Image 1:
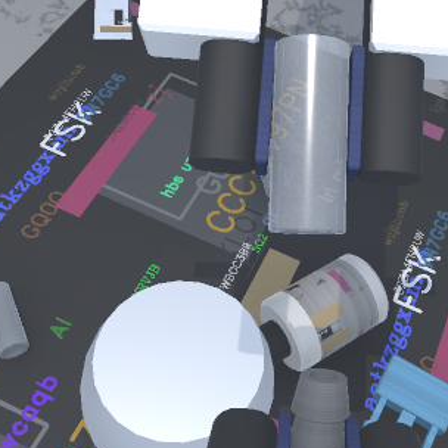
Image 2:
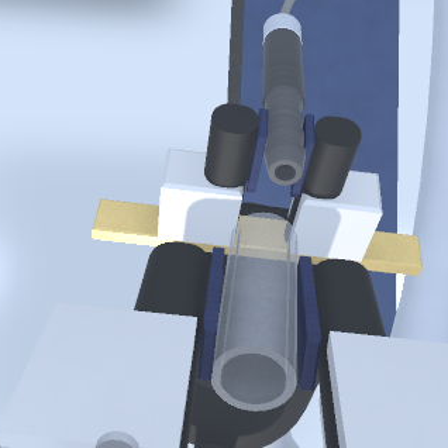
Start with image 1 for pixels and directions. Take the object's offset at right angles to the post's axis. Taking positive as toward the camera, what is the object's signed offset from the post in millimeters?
-3.4 mm
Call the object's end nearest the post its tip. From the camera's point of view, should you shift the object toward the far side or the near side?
The near side
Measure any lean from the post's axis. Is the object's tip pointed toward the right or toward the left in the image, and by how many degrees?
Toward the right, 4°
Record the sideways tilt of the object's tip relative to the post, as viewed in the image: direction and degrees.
Right, 4°
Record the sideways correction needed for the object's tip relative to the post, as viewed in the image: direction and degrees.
Left, 4°
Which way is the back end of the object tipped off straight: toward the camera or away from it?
The back end is tipped away from the camera.
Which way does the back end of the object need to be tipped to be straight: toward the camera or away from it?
The back end needs to be tipped toward the camera.
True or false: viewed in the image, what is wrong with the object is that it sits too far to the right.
False
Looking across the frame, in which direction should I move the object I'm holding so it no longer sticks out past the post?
To the right.
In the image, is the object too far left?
Yes
